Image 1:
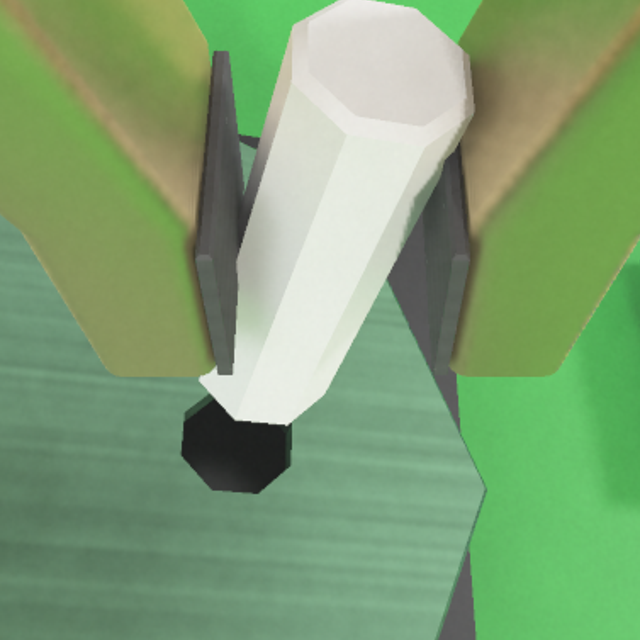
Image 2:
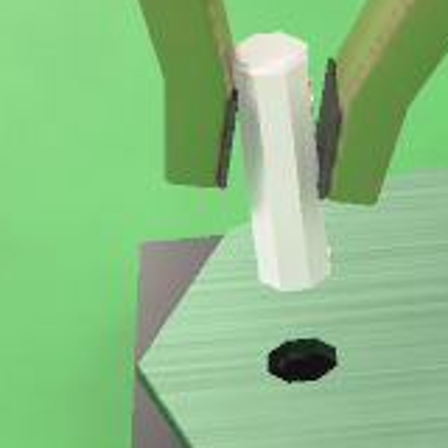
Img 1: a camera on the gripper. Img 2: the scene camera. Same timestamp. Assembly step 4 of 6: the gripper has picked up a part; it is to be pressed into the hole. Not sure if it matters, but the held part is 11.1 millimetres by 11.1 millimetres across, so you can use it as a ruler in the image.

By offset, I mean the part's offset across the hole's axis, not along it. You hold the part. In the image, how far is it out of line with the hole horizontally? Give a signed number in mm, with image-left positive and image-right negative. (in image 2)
-0.6 mm
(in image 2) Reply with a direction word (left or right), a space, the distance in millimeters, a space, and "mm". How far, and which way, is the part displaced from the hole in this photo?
right 0.6 mm
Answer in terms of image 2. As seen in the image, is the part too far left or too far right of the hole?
Too far right
